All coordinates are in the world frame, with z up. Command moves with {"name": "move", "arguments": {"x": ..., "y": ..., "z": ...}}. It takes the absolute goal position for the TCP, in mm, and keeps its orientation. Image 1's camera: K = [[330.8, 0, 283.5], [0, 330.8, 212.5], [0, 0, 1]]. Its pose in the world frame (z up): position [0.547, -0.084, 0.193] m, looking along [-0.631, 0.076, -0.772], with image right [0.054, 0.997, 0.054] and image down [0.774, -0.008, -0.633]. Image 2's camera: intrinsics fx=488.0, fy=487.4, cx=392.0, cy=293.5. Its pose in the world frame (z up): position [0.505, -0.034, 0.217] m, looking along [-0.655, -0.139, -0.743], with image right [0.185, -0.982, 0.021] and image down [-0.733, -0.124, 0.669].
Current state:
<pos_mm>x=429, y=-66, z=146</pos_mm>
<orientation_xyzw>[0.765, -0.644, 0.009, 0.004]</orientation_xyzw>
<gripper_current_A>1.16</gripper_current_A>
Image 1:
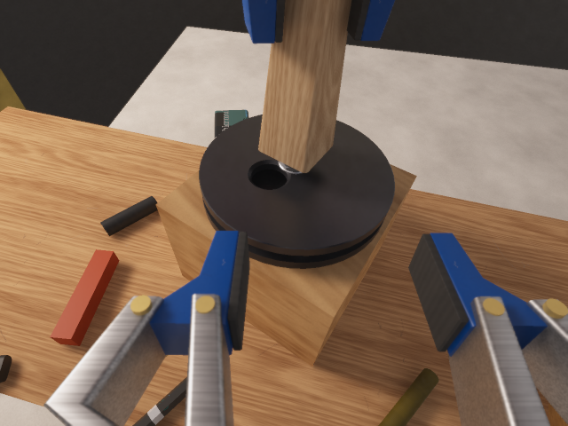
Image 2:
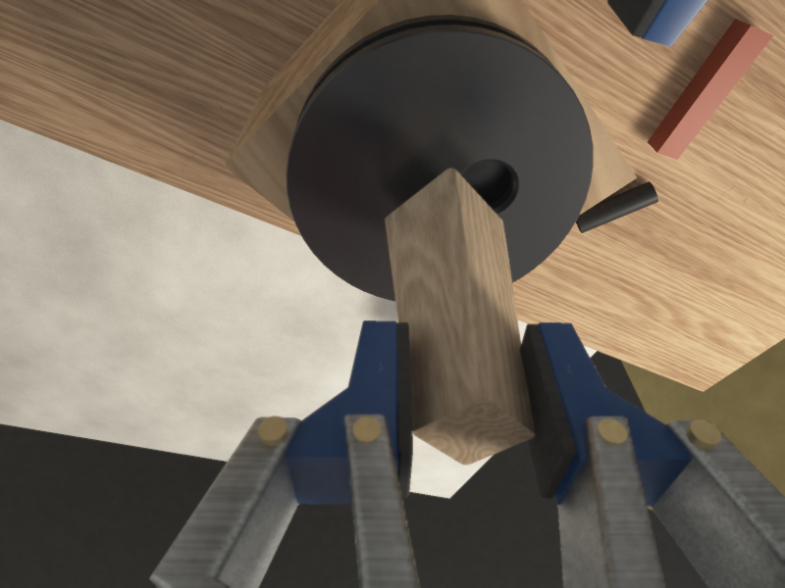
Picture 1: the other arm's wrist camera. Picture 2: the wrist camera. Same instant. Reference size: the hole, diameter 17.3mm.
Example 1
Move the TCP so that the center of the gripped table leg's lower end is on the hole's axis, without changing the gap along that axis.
{"name": "move", "arguments": {"x": 436, "y": -78, "z": 146}}
